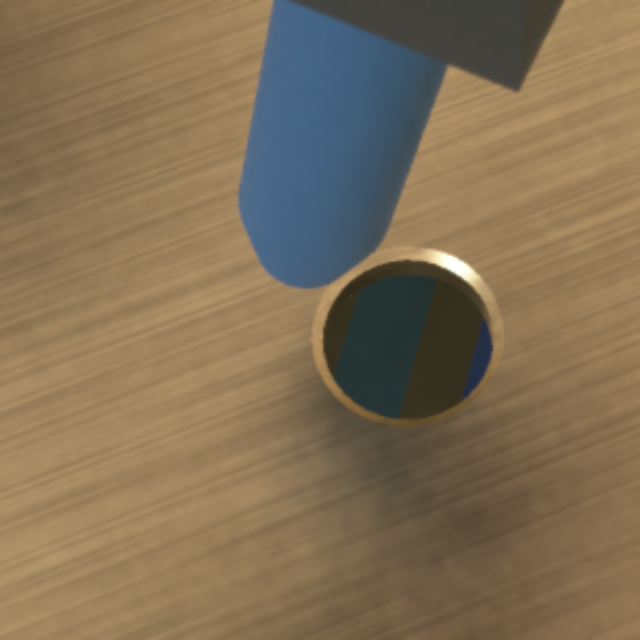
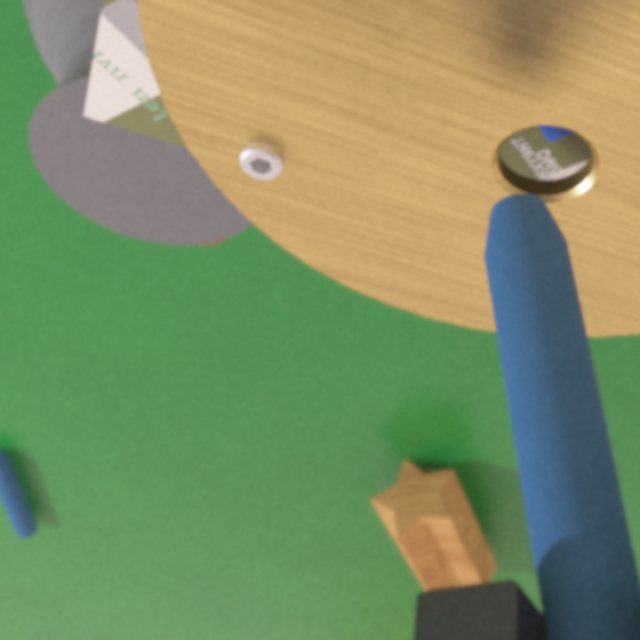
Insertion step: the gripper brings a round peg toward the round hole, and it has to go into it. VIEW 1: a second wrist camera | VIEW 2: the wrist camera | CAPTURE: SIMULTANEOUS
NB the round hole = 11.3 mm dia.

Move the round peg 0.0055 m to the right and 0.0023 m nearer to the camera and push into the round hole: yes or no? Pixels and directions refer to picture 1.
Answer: No. Swing the round peg's rear end 12° to the left, pivoting on its tip. Then make that move, and push it straight in.
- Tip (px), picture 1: [304, 242]
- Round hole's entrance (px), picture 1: [407, 334]
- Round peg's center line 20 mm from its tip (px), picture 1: [352, 67]
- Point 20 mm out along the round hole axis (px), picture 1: [397, 209]
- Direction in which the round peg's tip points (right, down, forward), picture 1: [-0.21, 0.39, 0.90]
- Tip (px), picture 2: [518, 211]
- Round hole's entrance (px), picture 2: [545, 165]
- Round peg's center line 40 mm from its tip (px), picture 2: [588, 578]
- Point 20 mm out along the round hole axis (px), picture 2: [544, 300]
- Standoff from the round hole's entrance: 0.0121 m
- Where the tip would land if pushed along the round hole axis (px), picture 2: [520, 131]
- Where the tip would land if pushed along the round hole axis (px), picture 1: [320, 315]

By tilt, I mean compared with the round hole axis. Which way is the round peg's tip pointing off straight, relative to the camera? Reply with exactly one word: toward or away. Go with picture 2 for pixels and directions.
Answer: toward

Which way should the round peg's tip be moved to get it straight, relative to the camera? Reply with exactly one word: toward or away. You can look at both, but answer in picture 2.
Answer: away
